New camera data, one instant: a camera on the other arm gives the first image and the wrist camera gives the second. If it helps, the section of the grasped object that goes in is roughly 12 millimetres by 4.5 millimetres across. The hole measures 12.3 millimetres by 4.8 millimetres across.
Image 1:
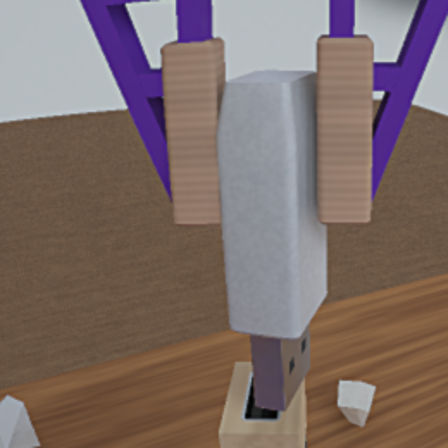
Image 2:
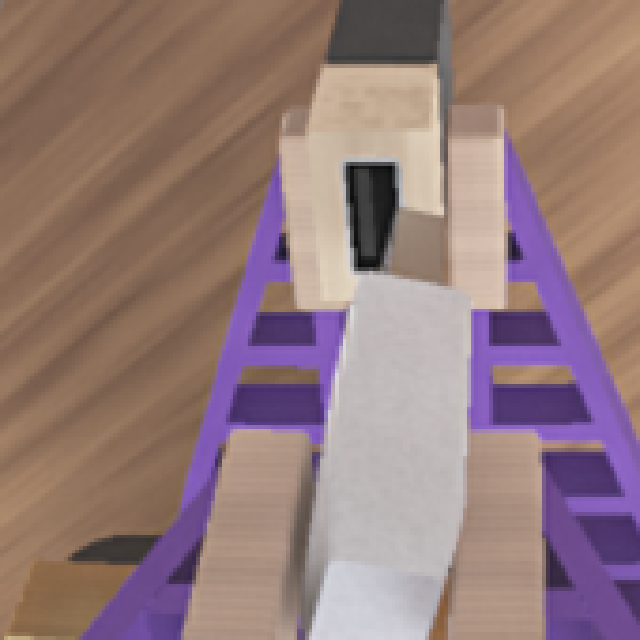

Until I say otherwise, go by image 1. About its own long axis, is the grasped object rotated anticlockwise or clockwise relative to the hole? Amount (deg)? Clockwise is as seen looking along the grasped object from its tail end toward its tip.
Clockwise, 15°
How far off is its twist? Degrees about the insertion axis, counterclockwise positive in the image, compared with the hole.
-15
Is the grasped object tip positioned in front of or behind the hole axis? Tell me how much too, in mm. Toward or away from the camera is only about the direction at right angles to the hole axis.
In front, 3.1 mm
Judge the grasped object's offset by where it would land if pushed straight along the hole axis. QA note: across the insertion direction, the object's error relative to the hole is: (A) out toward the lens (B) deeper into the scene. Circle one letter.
A
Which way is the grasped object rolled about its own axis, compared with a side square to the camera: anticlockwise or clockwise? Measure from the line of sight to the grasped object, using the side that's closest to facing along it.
Clockwise
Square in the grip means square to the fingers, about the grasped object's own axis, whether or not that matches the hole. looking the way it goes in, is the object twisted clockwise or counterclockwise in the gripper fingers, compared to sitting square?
clockwise
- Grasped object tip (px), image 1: (284, 386)
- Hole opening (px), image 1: (264, 395)
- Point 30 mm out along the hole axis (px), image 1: (252, 203)
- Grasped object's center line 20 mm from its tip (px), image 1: (278, 258)
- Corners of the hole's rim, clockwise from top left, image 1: (253, 372), (283, 372), (277, 419), (243, 419)
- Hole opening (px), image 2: (374, 218)
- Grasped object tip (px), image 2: (408, 263)
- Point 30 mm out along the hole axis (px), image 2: (342, 432)
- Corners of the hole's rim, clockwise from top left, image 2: (343, 161), (396, 161), (403, 273), (353, 273)
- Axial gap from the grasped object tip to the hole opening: 3.4 mm
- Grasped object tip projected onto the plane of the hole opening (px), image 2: (411, 242)
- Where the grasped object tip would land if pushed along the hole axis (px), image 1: (285, 405)
